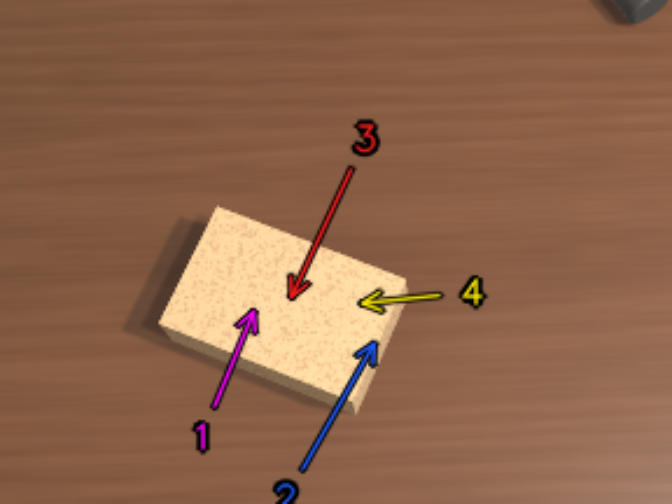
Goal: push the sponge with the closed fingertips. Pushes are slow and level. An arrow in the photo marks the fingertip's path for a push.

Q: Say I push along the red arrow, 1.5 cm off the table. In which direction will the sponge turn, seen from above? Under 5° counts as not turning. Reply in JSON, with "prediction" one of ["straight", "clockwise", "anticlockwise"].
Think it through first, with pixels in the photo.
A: The push goes from (351, 168) to (291, 296).
In the photo, it goes mostly down.
The center of mass is at (286, 310).
The push's line passes through the center of mass.
Pushing down, through the center of mass, slides it with almost no turn.
Answer: {"prediction": "straight"}
